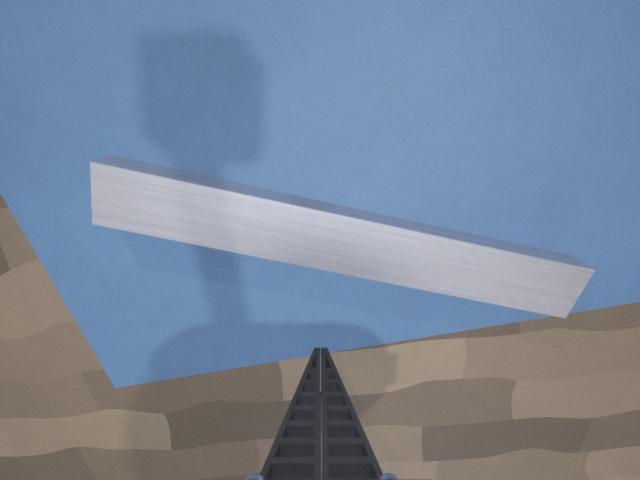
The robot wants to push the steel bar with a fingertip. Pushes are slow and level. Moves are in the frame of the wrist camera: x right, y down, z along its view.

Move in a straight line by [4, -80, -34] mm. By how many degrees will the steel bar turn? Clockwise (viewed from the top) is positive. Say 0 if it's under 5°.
22
